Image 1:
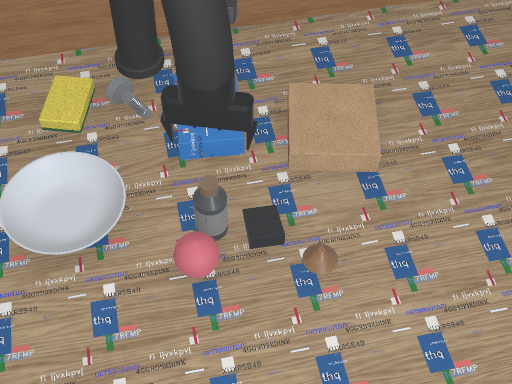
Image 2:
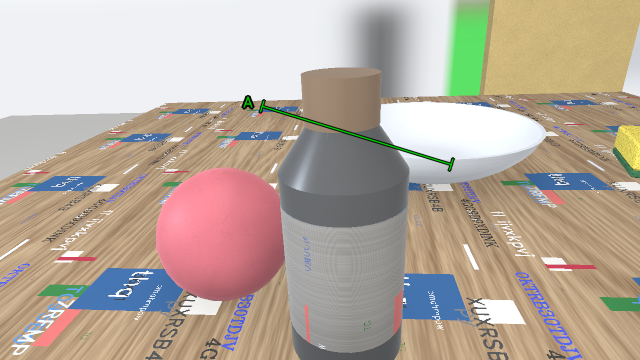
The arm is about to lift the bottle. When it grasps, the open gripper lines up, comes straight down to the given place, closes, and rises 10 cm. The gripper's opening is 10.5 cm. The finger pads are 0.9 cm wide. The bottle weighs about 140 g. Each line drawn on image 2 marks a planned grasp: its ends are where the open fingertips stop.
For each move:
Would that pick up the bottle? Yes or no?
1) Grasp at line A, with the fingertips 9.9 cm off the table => Yes
